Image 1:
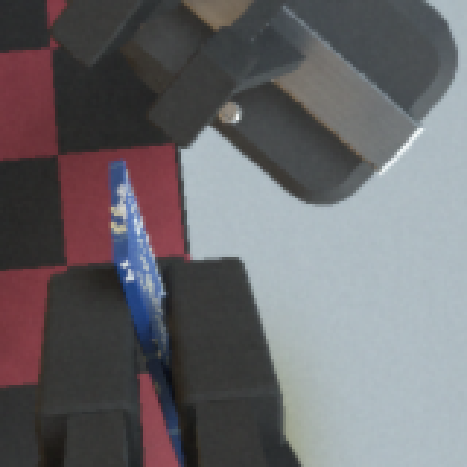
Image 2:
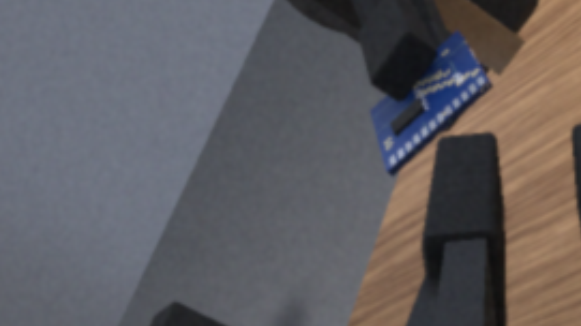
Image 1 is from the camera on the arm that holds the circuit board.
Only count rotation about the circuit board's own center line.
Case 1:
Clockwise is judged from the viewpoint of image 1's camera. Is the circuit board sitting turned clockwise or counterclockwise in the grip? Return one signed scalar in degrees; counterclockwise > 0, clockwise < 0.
11.4
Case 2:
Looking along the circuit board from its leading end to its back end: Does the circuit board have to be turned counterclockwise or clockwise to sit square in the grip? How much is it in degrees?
11.4° counterclockwise
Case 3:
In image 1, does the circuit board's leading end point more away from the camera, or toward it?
Away
